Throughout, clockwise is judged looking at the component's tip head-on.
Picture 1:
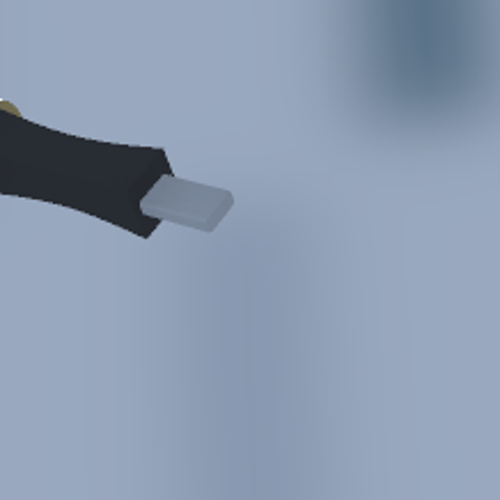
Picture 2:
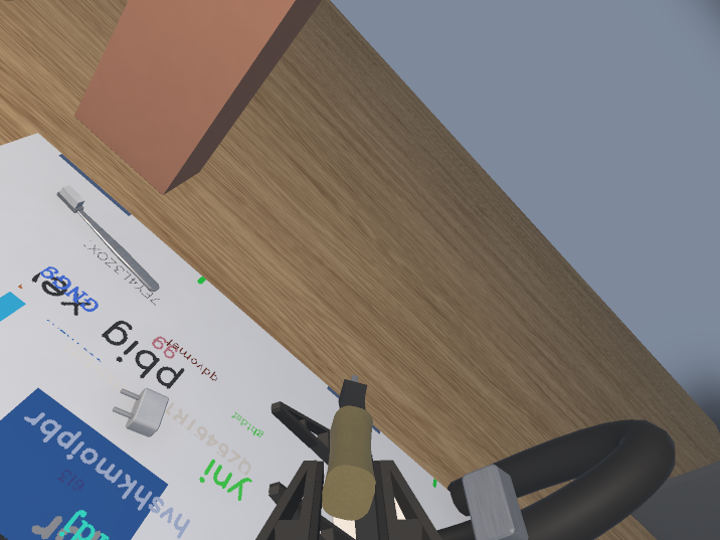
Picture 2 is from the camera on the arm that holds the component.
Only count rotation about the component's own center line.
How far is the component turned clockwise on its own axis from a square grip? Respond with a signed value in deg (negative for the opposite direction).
-15
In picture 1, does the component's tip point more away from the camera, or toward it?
Toward
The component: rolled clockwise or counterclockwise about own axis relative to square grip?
Counterclockwise
